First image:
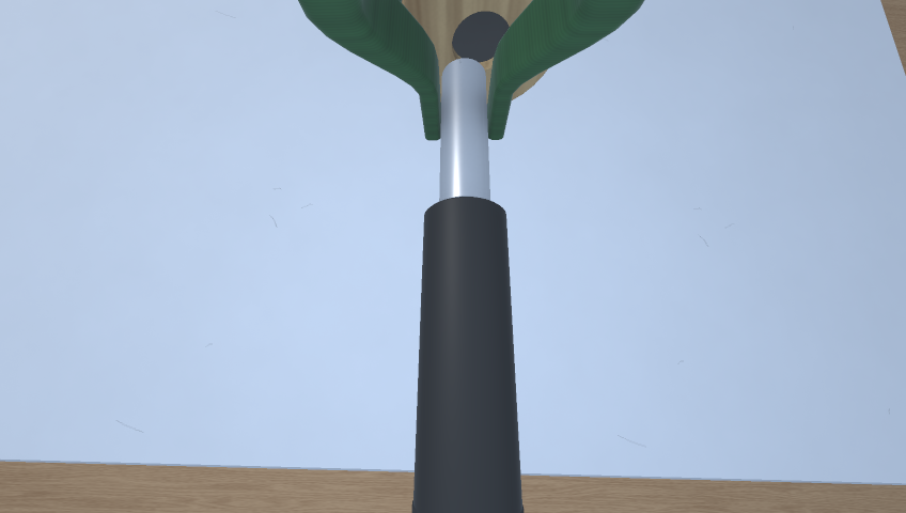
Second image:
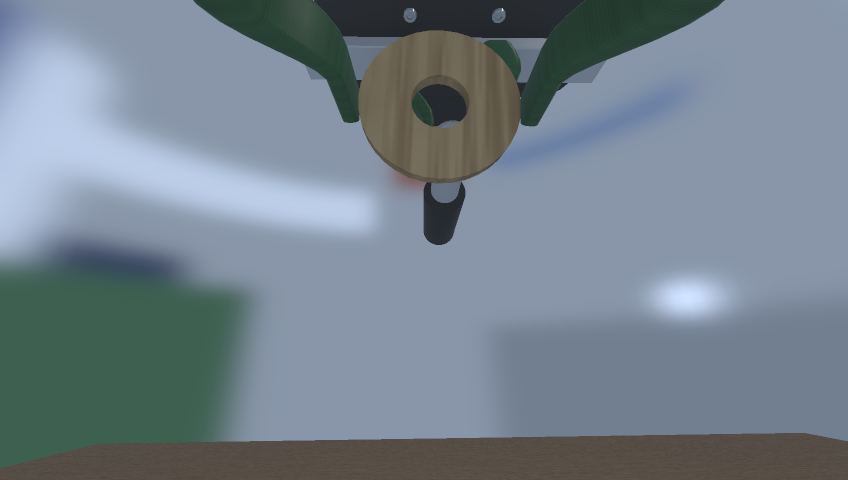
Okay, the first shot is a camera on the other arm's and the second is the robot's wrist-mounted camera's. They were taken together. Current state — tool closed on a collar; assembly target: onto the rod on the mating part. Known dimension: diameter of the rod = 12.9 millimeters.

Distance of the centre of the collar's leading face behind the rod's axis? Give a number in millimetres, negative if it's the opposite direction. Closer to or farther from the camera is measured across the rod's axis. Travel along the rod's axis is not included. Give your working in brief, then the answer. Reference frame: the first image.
Leading end at [481, 43], rod at [463, 72]
Gap along the axis ≈ 7.4 mm
Pushed straight on, it lands at [482, 62]
Its miss has a component of 9.0 px toward the viewer
Scale that way ≈ 2.99 px/mm
Offset = 9.0 / 2.99 = 3.0 mm
=> -3.0
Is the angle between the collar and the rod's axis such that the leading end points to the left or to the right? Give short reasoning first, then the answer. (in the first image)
Leading end at [481, 43]
10 mm back along its center line: [478, 22]
If it were straight, that would be at [480, 19]
The difference has a component of 2.4 px to the left
At about 3.3 px/mm, that's 2.4 / 3.3 = 0.7 mm
Its back end leans asin(0.7 / 10) = 4° that way, so its leading end points to the right
=> right
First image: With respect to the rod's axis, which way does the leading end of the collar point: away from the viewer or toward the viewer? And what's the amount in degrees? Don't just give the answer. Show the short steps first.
Leading end at [481, 43]
10 mm back along its center line: [478, 22]
If it were straight, that would be at [480, 19]
The difference has a component of 2.9 px away from the viewer
At about 3.29 px/mm, that's 2.9 / 3.29 = 0.9 mm
Its back end leans asin(0.9 / 10) = 5° that way, so its leading end points toward the viewer
=> 5° toward
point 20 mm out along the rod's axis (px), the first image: [463, 25]
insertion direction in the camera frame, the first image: [-0.01, 0.94, -0.33]
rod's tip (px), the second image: [453, 133]
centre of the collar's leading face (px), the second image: [438, 109]
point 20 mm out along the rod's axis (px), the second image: [460, 88]
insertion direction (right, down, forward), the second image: [0.03, 0.27, 0.96]
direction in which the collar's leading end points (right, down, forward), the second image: [-0.03, 0.17, 0.98]
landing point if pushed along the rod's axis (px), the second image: [437, 124]
